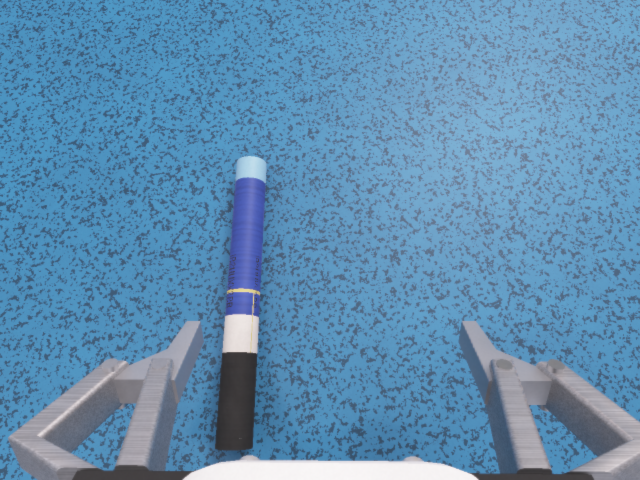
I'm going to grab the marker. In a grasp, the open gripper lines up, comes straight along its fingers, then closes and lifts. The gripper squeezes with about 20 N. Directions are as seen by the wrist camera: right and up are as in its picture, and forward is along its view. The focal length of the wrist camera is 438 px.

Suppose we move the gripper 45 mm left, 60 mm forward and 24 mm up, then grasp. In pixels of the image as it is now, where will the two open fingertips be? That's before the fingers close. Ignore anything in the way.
(144, 258) and (329, 258)

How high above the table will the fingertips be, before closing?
11 mm

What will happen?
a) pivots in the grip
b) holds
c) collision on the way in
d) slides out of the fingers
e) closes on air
b

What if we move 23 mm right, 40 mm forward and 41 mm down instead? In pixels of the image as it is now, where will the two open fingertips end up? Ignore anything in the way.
(277, 405) and (483, 406)

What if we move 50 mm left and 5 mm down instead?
(62, 344) and (318, 344)
